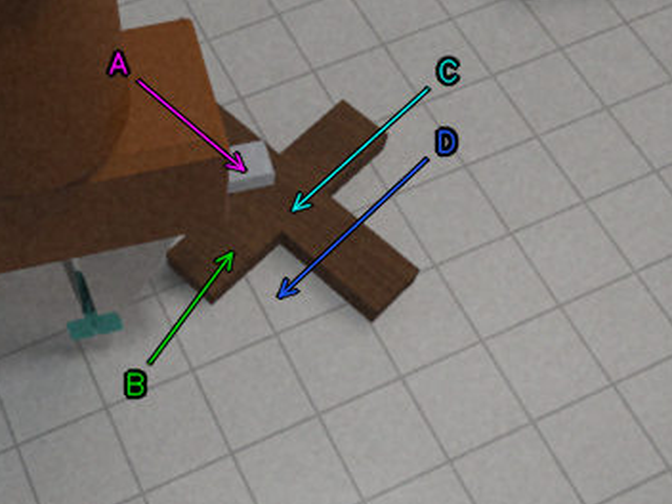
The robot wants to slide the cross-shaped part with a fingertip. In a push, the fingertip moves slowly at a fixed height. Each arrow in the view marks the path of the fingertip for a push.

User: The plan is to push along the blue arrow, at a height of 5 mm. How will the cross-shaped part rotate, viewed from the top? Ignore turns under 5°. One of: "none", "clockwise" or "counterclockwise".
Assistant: clockwise
